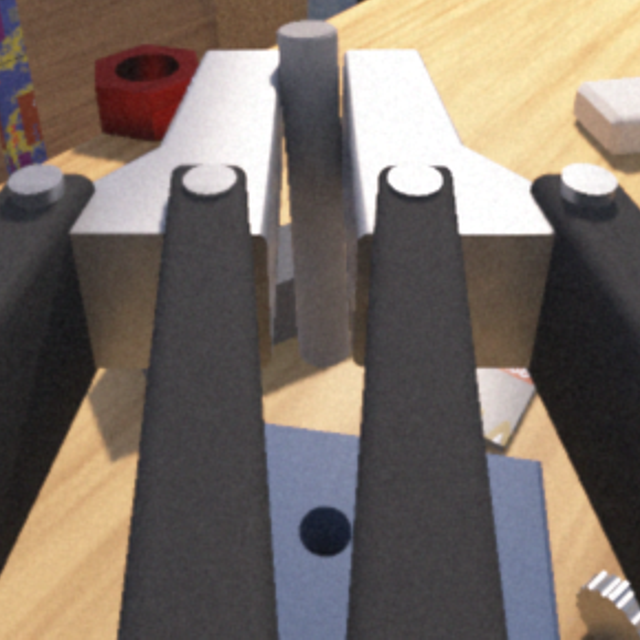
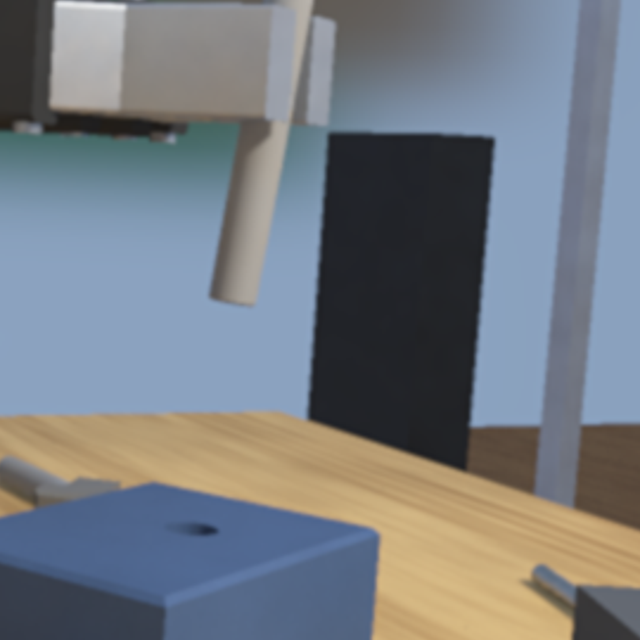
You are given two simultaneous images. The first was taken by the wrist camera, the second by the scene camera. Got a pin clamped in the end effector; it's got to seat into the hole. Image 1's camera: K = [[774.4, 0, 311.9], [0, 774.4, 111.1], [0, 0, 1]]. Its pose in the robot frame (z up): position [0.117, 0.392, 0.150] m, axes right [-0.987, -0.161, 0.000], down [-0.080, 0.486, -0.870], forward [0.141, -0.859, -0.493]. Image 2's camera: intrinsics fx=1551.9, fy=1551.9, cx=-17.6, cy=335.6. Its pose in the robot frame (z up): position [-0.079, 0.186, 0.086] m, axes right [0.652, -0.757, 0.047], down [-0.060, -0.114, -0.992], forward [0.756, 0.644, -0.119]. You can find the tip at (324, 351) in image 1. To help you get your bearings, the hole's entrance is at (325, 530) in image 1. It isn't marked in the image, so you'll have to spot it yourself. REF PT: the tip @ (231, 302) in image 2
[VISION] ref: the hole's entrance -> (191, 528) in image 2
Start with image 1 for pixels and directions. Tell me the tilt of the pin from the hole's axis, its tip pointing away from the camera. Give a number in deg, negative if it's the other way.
-6

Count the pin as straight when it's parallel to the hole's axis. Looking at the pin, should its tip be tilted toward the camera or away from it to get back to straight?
away
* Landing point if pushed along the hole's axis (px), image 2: (216, 532)

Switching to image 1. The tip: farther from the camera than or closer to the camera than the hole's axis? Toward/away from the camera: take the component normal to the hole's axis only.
Farther

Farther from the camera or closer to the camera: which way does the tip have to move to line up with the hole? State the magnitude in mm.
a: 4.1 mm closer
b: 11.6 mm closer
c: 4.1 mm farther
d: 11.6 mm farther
a
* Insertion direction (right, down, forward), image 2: [-0.05, 0.99, 0.12]

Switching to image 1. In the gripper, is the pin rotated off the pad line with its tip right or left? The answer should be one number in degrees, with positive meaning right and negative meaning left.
3
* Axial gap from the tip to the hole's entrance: 36.5 mm
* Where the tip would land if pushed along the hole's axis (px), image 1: (322, 507)
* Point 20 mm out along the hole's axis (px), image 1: (326, 450)

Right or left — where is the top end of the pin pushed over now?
It is pushed over to the left.

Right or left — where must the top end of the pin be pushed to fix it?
It must be pushed to the right.
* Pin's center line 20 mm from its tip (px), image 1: (318, 233)
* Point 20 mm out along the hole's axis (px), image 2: (199, 404)

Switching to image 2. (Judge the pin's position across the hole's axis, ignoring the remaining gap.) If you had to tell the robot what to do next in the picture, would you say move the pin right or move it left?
I'd say move it left.

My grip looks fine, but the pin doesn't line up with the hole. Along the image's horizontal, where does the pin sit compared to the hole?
To the right of it.
